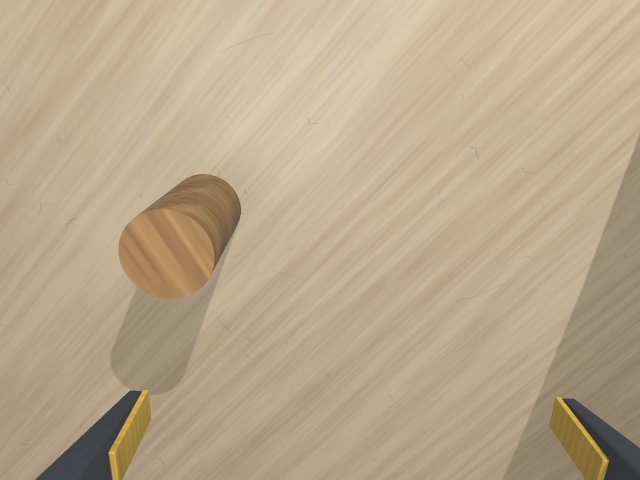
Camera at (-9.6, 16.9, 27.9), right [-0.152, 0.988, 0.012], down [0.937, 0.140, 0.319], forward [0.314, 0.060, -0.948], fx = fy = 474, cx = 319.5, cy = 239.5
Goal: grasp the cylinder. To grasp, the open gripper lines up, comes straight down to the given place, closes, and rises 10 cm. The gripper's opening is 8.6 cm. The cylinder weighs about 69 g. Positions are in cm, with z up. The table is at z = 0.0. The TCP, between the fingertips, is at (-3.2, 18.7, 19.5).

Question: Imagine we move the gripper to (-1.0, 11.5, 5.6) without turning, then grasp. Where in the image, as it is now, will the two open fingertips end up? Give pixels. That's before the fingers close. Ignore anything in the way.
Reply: (94, 241) and (268, 245)

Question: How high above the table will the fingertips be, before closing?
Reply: 5.6 cm

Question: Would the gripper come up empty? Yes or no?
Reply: No
